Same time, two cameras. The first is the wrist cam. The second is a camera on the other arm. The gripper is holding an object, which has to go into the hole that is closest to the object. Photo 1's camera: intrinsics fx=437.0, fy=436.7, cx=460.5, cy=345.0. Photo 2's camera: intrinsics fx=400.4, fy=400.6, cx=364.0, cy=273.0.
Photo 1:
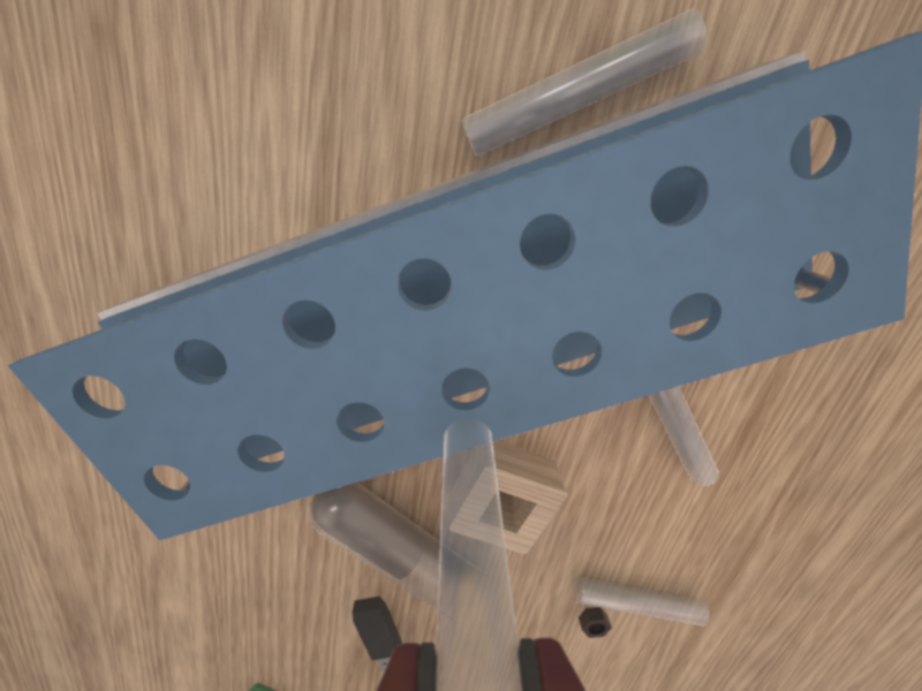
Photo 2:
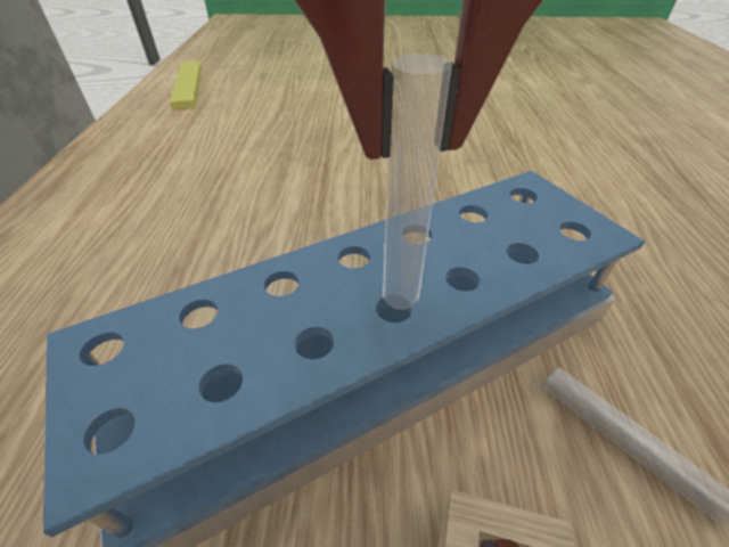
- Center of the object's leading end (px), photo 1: [467, 435]
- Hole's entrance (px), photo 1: [465, 389]
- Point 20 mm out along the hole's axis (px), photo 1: [468, 438]
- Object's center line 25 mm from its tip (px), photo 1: [471, 522]
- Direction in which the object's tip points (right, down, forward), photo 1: [-0.01, -0.42, 0.91]
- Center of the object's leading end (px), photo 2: [400, 296]
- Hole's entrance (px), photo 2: [394, 308]
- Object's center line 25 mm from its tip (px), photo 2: [406, 231]
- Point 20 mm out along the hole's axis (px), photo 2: [397, 263]
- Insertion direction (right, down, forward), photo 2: [0.00, 0.71, 0.71]
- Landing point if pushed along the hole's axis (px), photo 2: [398, 321]
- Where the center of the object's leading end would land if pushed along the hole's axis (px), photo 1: [466, 408]

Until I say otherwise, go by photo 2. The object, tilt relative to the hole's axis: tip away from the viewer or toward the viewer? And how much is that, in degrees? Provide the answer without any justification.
1 deg away

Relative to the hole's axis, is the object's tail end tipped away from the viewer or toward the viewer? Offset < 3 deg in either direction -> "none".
none

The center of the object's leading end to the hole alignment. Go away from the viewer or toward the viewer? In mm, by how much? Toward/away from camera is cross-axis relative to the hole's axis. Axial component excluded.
5 mm away

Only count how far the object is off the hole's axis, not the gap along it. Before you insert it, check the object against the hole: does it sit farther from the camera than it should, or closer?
Closer
